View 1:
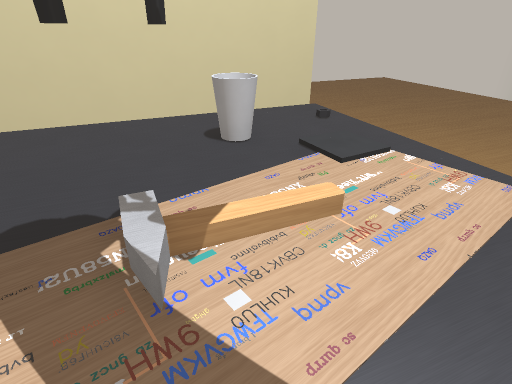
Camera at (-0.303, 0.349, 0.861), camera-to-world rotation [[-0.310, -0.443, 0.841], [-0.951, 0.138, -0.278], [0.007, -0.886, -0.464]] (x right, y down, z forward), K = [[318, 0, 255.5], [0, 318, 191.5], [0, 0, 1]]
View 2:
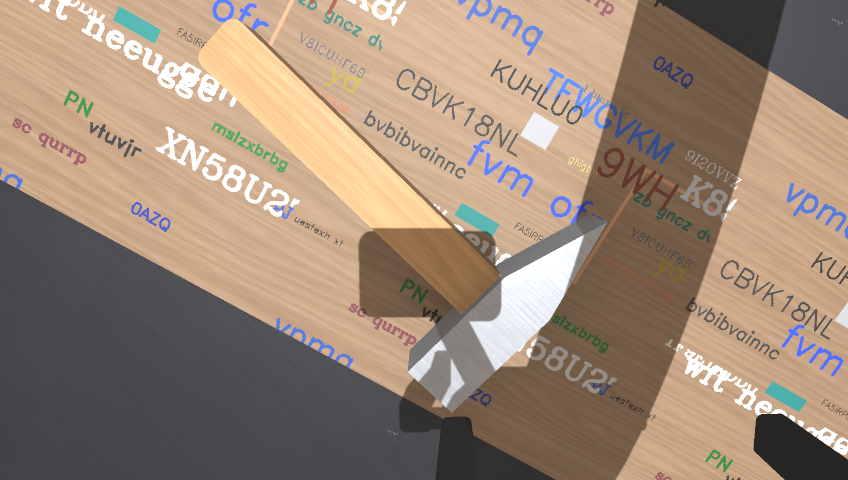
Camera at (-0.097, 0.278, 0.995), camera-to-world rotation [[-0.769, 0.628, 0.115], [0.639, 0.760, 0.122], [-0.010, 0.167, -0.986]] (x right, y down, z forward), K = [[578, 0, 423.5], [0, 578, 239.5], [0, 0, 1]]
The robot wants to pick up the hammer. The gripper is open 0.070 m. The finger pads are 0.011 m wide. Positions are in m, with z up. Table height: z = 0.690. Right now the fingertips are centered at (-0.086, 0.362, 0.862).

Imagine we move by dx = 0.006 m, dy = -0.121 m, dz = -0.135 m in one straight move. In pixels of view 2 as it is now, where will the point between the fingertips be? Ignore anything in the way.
(350, 102)

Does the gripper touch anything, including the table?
No.
